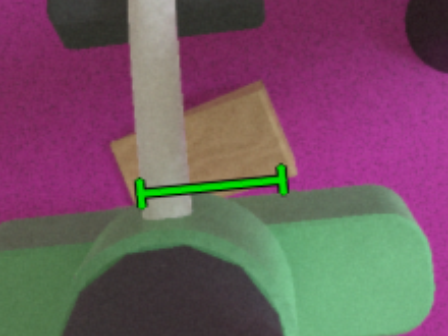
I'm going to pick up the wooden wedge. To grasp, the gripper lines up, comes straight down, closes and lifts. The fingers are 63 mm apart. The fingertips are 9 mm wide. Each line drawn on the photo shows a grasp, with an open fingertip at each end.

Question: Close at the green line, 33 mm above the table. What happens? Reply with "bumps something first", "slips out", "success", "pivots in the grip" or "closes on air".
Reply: bumps something first
